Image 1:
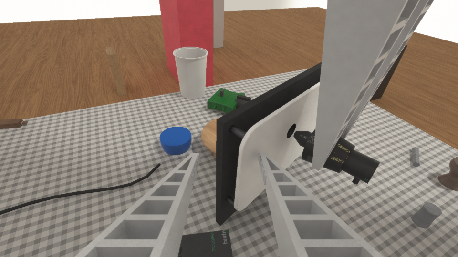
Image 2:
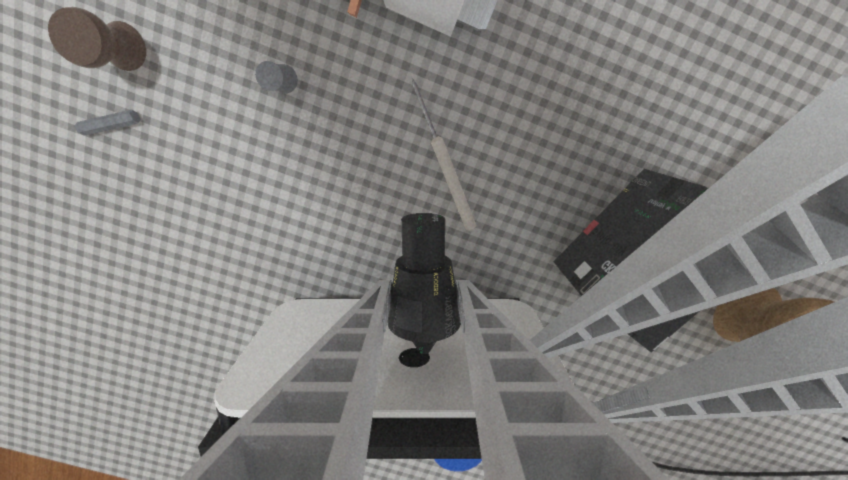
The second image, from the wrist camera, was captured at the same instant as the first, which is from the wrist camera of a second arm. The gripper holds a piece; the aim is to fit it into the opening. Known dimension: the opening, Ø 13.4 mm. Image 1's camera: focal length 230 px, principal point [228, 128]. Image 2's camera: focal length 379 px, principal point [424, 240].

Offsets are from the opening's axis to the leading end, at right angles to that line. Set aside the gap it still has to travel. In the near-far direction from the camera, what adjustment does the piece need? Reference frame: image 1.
Move it farther from the camera.
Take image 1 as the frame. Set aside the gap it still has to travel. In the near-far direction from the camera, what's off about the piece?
It's too near the camera.
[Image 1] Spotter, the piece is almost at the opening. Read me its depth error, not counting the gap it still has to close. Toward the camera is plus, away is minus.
+5.0 mm
